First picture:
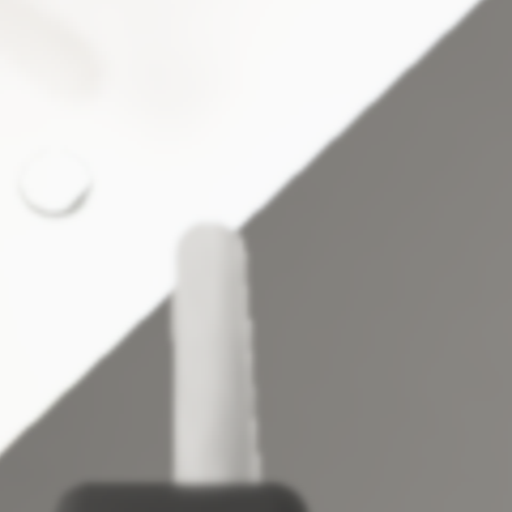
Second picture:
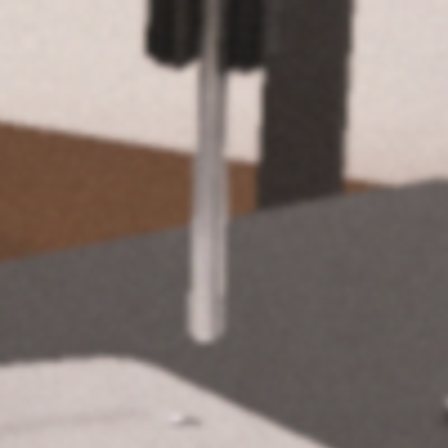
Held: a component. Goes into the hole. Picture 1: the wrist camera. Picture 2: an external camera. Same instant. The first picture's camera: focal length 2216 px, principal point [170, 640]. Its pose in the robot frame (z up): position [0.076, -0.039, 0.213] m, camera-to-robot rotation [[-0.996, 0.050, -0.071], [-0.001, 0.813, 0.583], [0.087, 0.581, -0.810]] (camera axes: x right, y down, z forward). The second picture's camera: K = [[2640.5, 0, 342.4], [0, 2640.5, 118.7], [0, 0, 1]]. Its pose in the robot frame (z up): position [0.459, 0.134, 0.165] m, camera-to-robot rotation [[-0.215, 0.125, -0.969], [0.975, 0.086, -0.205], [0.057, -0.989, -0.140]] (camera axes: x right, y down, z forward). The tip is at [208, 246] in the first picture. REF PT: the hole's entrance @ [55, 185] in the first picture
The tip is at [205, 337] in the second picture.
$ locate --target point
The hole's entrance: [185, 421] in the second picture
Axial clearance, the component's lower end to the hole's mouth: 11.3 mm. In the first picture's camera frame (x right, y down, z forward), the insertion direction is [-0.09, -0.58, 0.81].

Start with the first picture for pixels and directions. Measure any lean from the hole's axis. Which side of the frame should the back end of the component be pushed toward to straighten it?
Right
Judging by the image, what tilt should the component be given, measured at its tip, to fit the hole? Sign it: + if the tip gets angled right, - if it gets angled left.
-5°
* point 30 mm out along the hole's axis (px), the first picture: [77, 383]
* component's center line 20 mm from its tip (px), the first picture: [213, 386]
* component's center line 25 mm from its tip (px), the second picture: [210, 185]
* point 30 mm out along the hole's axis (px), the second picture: [194, 232]
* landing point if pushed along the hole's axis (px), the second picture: [202, 406]
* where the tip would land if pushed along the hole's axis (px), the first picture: [193, 180]
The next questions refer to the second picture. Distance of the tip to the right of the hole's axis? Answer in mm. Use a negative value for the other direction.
2.6
